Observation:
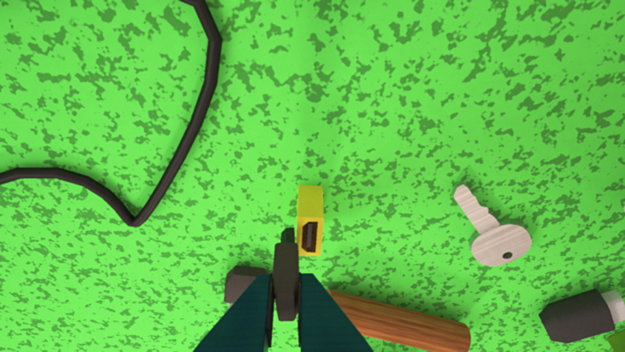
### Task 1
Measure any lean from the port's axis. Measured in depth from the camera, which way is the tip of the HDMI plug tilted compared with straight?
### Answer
Away from the camera
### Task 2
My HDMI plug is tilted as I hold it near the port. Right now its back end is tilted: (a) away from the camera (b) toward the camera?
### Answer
b
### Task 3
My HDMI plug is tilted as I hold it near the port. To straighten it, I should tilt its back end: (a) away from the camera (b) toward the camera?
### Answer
a
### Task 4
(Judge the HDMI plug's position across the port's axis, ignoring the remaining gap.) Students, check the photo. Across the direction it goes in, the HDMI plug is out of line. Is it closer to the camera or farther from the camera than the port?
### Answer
Farther
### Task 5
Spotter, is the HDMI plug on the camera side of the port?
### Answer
No
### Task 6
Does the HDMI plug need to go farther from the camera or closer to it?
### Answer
Closer to the camera, by 2.3 mm.
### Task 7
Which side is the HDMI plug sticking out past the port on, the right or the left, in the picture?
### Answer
left
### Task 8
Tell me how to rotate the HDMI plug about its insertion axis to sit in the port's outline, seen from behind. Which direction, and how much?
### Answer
Clockwise, 3 degrees
